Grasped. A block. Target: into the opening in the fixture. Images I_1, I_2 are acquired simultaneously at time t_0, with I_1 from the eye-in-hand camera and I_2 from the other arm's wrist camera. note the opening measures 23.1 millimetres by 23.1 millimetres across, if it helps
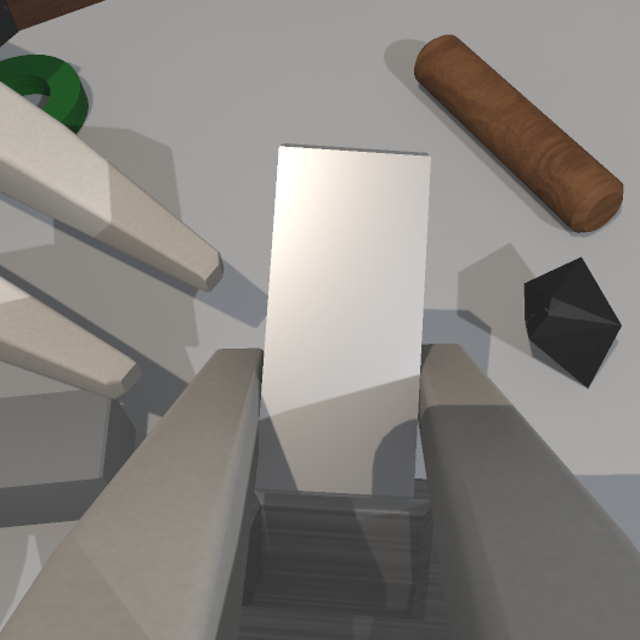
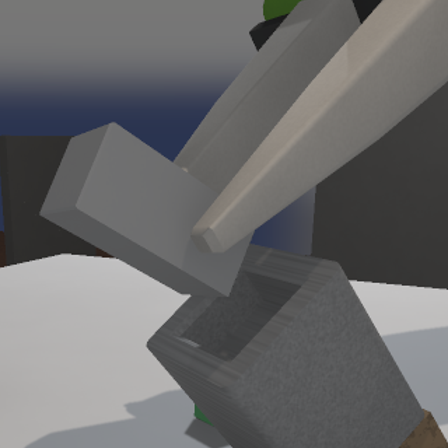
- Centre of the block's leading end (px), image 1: (333, 484)
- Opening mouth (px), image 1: (328, 546)
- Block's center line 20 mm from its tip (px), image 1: (343, 317)
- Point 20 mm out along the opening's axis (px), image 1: (326, 400)
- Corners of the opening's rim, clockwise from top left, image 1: (260, 494), (424, 505), (411, 610), (215, 595)
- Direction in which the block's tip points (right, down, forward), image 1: [-0.06, 0.99, -0.13]
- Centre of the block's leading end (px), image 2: (219, 260)
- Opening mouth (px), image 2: (235, 307)
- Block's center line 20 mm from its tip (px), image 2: (151, 218)
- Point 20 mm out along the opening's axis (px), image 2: (189, 244)
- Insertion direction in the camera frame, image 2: [0.56, 0.64, 0.53]
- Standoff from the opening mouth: 11.1 mm
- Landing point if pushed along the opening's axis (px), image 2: (243, 294)
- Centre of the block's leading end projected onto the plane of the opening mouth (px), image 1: (333, 565)
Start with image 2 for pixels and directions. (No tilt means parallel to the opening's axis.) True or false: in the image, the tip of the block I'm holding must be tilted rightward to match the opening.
False
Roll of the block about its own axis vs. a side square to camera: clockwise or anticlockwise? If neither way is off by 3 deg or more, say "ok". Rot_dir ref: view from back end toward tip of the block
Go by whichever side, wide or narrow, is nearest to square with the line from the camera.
Anticlockwise
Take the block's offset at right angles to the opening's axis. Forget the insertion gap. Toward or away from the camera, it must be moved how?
Toward the camera
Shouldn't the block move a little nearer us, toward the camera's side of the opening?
Yes
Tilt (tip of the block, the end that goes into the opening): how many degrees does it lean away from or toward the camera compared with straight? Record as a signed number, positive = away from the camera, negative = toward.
7°
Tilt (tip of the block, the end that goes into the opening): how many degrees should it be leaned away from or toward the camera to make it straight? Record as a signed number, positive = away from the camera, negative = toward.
-7°
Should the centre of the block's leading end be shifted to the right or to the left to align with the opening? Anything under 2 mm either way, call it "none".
Left
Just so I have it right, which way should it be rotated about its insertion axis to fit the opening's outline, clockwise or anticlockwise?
Clockwise
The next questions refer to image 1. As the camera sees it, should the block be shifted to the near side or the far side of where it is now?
the far side
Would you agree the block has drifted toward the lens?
Yes
